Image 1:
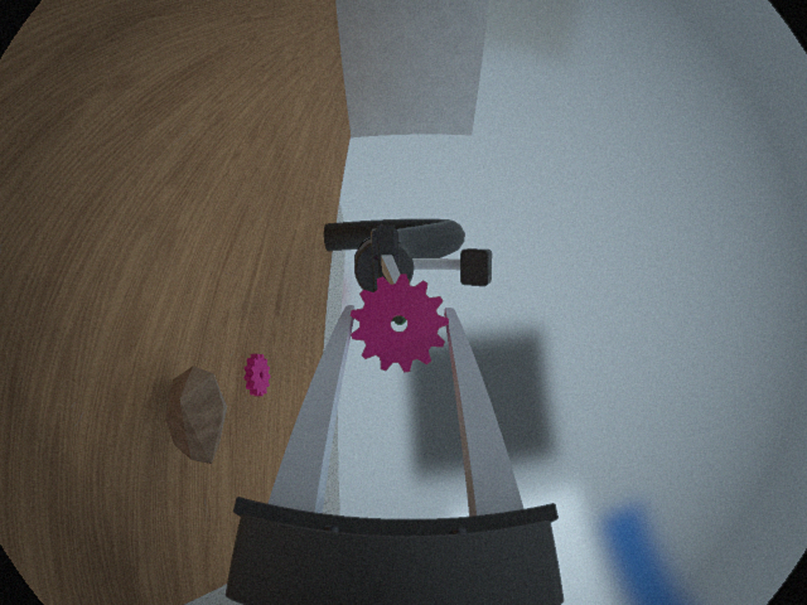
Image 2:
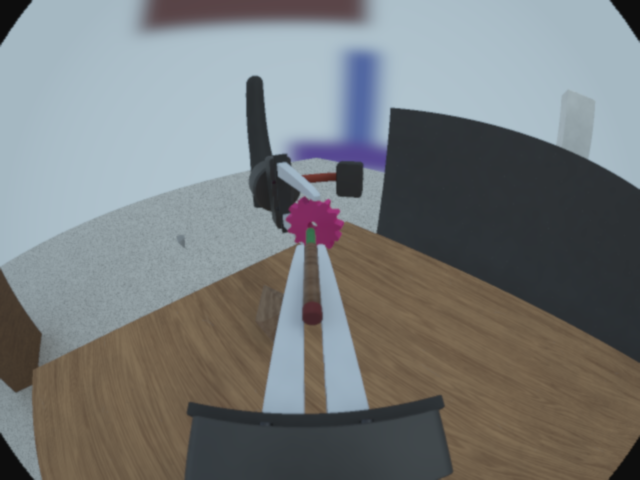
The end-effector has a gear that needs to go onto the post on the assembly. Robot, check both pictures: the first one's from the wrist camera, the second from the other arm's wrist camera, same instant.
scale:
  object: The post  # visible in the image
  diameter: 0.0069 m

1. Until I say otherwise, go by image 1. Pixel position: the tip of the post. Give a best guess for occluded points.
(399, 320)
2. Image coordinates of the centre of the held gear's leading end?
(399, 323)
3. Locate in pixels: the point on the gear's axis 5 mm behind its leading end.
(399, 323)
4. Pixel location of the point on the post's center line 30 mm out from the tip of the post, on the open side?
(396, 343)
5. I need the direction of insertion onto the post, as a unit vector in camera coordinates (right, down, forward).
[0.03, -0.28, 0.96]
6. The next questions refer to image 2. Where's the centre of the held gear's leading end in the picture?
(312, 226)
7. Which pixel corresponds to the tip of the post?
(310, 231)
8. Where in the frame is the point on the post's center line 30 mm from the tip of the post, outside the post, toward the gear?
(310, 217)
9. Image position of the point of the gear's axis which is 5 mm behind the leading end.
(314, 223)
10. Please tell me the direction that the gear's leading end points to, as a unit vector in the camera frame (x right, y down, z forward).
[-0.32, 0.46, -0.83]
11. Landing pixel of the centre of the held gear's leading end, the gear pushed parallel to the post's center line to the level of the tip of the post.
(312, 230)
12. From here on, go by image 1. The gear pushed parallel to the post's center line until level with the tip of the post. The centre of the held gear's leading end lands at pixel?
(399, 317)
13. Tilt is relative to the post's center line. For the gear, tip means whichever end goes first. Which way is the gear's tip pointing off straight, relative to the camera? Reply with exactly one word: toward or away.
away
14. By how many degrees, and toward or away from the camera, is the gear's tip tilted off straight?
21.4 degrees, away from the camera.
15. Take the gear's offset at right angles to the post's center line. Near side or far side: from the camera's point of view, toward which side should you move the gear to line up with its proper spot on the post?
Far side
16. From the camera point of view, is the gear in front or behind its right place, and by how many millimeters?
In front, 1.4 mm
